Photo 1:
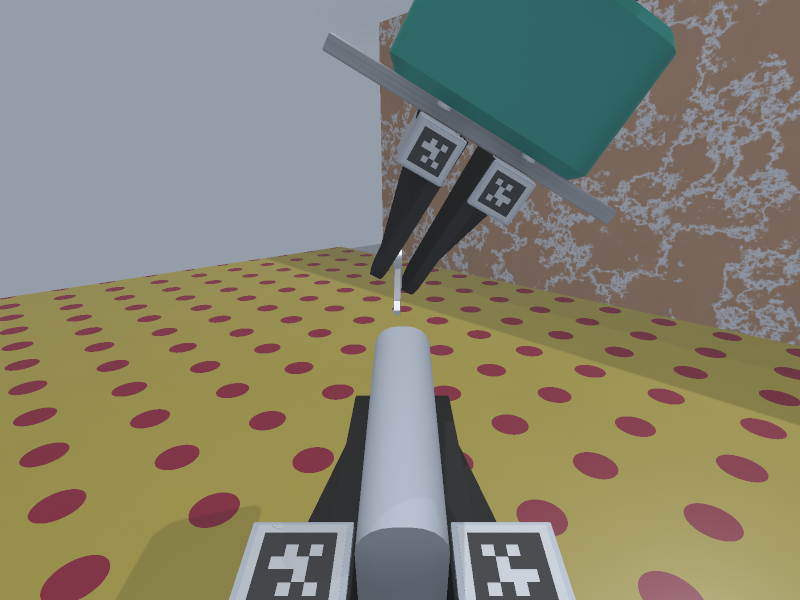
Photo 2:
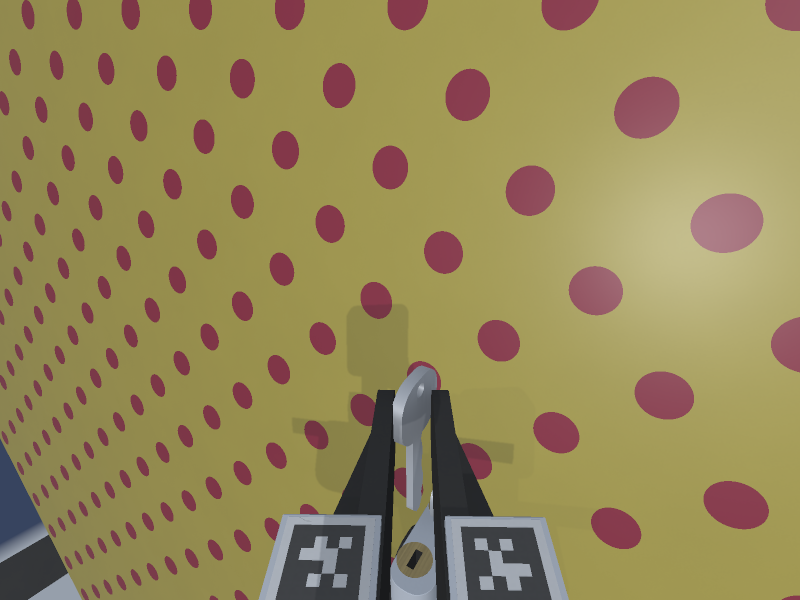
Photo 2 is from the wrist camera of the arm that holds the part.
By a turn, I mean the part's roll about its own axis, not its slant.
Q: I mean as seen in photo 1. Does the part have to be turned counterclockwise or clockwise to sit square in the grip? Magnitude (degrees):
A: Clockwise, 29 deg
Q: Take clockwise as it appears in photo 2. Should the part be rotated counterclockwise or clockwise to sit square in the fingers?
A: Counterclockwise
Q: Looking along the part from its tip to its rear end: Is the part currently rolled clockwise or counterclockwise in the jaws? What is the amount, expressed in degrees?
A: Counterclockwise, 29 deg
